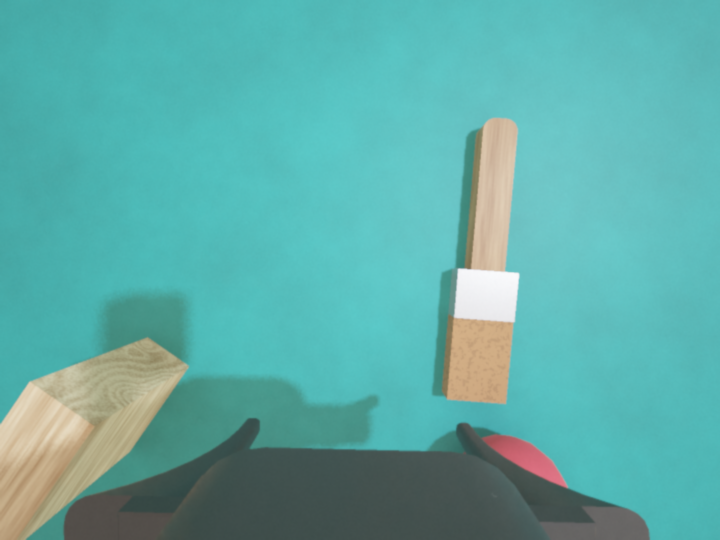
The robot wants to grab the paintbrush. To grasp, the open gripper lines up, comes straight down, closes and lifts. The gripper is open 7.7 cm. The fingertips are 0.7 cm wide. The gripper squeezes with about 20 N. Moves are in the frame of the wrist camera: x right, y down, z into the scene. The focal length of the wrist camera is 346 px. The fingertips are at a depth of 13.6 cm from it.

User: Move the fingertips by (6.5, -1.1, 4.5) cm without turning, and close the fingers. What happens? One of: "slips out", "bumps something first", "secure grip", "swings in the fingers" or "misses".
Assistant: misses
